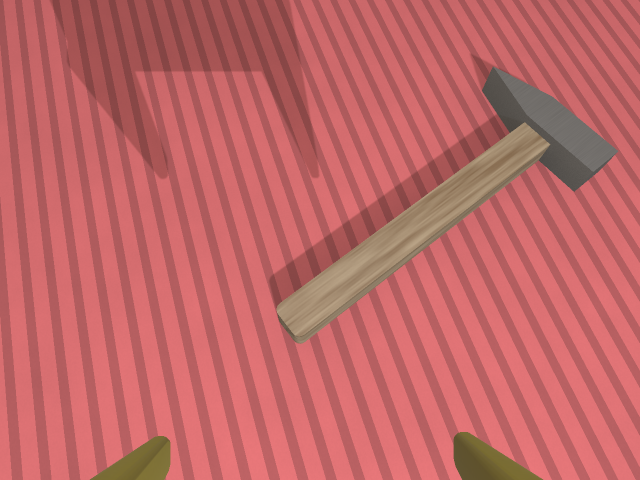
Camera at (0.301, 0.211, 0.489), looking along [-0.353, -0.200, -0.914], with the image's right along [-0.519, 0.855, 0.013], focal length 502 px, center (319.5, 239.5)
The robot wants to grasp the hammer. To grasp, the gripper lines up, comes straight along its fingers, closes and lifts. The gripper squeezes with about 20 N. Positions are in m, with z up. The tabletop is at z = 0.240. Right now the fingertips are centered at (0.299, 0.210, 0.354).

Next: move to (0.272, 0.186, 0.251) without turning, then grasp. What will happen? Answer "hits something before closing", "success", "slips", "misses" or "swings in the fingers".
misses
